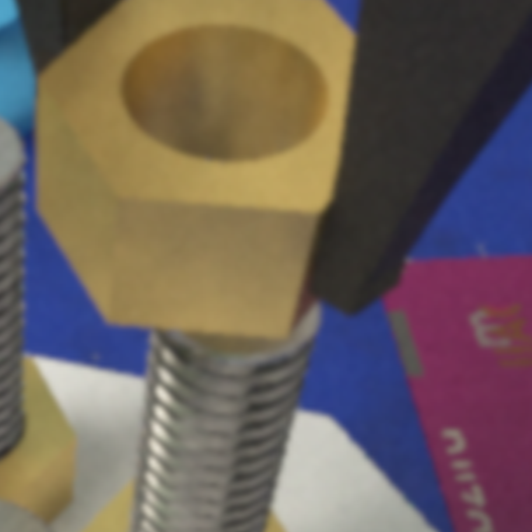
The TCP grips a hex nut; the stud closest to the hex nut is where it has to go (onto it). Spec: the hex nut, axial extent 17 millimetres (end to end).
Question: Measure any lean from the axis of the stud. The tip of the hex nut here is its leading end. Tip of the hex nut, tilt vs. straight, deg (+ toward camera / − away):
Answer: -3.2°

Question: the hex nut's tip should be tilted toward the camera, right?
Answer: yes

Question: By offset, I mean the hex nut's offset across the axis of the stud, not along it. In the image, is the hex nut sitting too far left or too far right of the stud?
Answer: Left
